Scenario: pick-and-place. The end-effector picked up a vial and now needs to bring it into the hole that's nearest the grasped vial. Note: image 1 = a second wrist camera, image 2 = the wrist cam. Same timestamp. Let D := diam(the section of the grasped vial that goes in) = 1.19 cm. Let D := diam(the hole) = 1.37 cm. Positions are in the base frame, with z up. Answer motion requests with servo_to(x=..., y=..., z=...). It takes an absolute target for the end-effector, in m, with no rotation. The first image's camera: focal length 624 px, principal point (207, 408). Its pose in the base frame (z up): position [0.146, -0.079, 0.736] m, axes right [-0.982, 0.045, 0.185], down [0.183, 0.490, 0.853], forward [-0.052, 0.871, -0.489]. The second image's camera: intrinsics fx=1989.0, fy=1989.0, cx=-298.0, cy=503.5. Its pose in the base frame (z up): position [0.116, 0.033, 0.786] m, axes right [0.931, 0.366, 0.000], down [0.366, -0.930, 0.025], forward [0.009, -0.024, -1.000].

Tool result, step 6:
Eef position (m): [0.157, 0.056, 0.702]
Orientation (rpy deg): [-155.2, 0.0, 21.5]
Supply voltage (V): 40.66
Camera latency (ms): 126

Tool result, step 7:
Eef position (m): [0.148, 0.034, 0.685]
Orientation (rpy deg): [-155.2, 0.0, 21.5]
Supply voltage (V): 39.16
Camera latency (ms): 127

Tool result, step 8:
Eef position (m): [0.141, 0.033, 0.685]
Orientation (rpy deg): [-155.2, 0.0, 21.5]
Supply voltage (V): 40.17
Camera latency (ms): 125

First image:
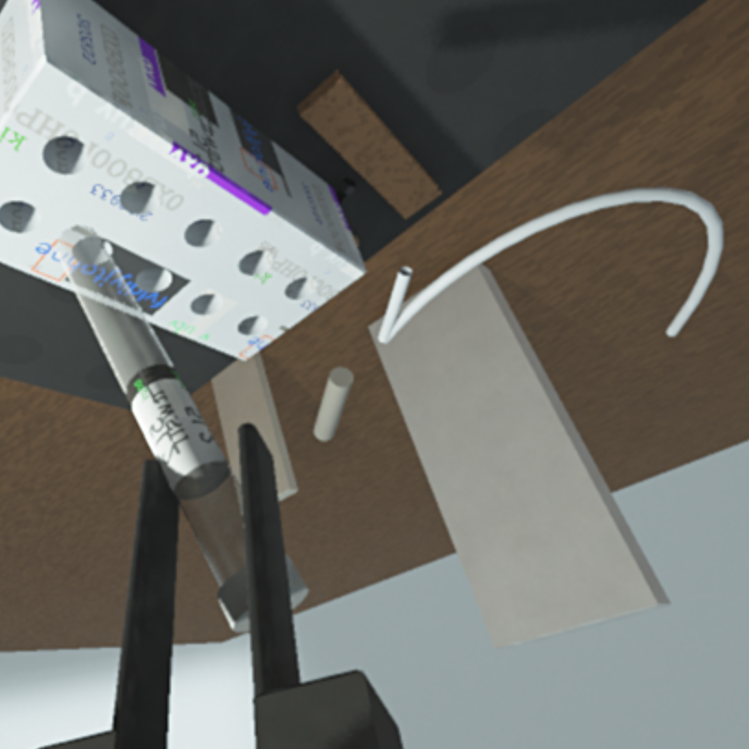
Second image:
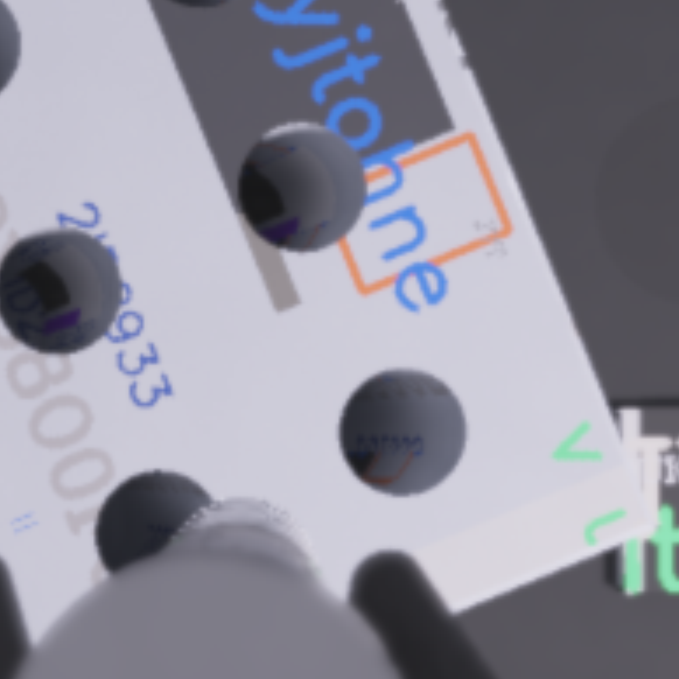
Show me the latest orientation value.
[-155.2, 0.0, 21.5]
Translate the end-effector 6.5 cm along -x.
servo_to(x=0.076, y=0.033, z=0.685)
